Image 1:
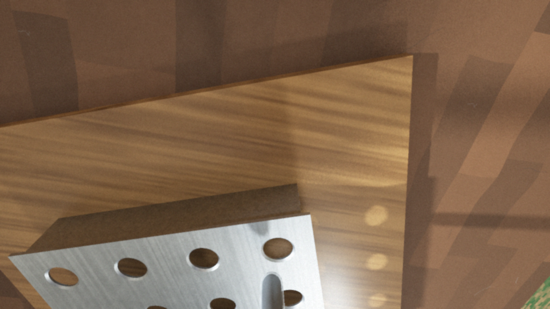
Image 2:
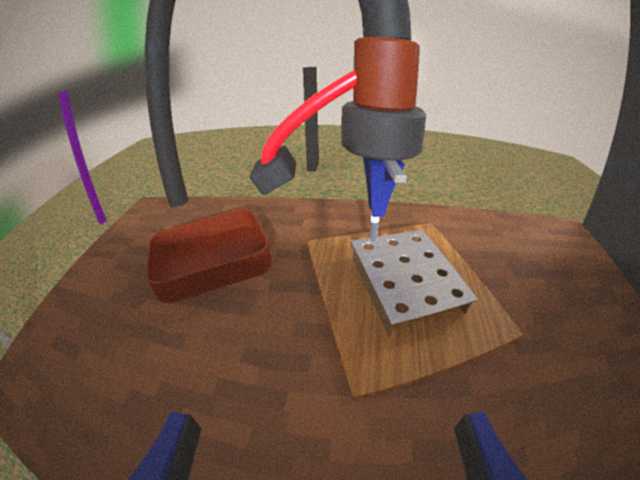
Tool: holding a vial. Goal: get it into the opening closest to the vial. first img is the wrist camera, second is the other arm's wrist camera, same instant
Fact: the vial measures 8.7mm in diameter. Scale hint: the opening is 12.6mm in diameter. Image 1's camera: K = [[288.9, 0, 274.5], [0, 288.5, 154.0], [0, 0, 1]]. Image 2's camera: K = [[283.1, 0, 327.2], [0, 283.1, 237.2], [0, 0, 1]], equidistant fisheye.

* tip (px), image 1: [271, 274]
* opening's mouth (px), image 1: [278, 250]
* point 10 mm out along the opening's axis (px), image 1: [278, 270]
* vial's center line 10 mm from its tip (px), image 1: [271, 296]
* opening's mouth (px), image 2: [368, 246]
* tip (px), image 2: [373, 242]
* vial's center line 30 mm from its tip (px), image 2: [374, 219]
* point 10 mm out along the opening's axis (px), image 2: [368, 239]
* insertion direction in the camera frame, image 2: [0.01, 0.81, 0.59]
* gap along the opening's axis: 8.0 mm
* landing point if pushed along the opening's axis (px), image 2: [372, 247]
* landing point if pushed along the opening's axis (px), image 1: [271, 258]
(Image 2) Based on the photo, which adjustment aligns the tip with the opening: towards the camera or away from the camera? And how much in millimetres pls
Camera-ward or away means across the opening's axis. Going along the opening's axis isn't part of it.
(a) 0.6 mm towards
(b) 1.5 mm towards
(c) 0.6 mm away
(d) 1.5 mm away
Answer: d
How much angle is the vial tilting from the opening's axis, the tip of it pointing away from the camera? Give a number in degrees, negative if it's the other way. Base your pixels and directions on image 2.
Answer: -1
